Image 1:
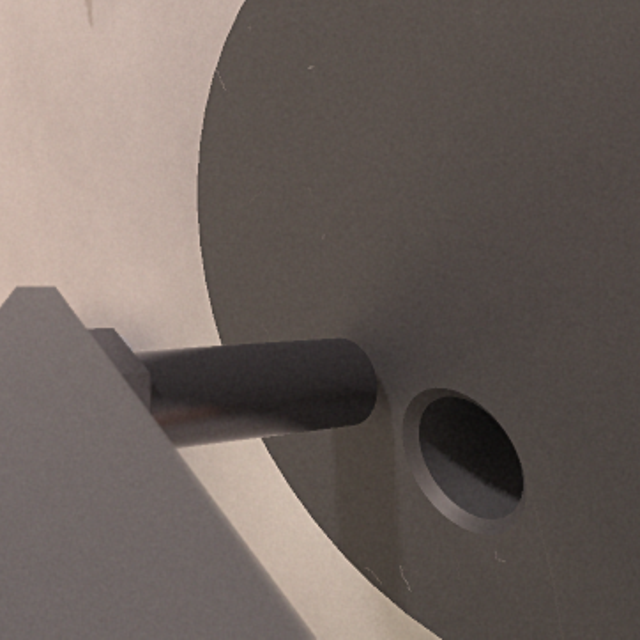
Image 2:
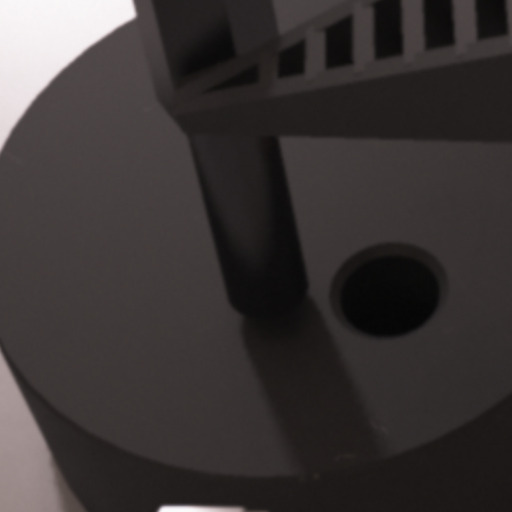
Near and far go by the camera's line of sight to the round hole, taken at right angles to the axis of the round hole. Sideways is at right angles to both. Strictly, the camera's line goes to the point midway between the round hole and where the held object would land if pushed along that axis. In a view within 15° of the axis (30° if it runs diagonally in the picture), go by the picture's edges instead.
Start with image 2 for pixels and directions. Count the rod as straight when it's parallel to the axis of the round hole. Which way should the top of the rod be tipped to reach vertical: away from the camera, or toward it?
toward
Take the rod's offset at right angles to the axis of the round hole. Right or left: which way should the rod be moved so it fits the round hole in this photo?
right
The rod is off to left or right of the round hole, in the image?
Left
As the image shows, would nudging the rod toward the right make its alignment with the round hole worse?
No
